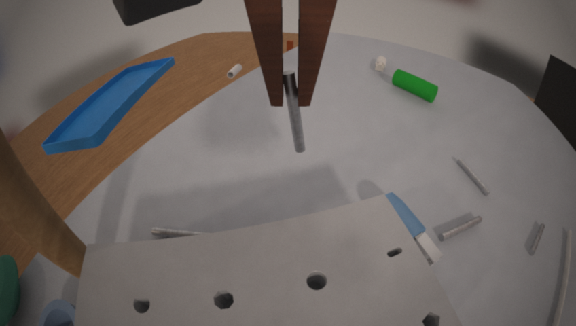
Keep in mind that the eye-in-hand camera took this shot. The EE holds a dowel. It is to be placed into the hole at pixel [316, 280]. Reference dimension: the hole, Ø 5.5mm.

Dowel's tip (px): (300, 149)
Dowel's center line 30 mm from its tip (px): (290, 85)
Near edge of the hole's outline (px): (316, 289)
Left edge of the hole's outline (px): (306, 279)
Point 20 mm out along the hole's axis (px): (326, 250)
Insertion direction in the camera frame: [0.00, 0.77, 0.64]
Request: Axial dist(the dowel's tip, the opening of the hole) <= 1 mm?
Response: Yes
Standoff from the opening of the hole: 0.5 mm
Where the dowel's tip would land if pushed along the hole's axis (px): (300, 150)
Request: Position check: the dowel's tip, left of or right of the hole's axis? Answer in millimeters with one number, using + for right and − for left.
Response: -9.6
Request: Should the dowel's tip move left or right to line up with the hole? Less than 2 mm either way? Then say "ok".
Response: Right
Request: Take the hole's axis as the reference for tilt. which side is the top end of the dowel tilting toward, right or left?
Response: left
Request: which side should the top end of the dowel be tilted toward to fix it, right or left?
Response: right
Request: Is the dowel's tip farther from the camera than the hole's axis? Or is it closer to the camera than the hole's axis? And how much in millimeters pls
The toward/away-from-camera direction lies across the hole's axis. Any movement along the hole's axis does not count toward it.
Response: Farther, 55.4 mm
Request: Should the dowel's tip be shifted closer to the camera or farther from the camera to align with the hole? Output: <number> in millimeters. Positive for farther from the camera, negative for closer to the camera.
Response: -55.4
